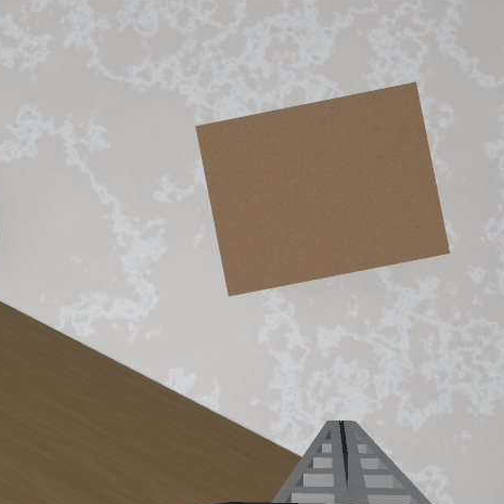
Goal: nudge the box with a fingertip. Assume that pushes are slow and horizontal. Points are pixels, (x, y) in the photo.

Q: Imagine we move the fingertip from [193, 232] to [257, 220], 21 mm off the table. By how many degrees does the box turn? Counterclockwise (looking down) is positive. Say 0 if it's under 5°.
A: 0
